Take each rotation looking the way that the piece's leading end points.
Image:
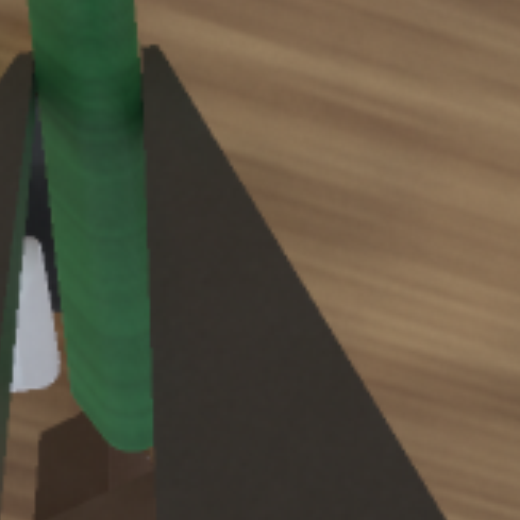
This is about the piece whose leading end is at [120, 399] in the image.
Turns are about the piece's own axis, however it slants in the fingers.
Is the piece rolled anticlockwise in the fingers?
yes
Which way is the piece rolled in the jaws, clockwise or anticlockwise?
anticlockwise
